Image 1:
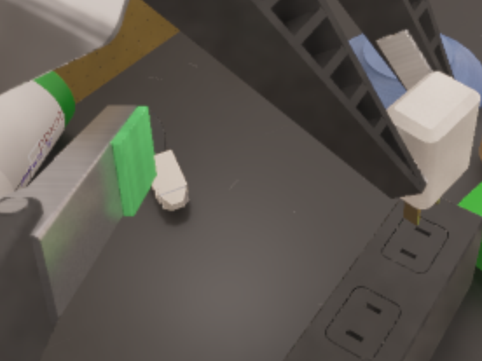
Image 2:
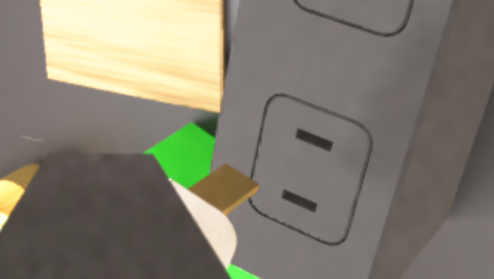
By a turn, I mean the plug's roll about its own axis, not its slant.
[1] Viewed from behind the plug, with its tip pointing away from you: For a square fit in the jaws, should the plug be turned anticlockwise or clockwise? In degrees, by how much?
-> 15.4° anticlockwise
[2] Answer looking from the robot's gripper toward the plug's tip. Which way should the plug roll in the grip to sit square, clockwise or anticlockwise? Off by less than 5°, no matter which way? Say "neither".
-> anticlockwise
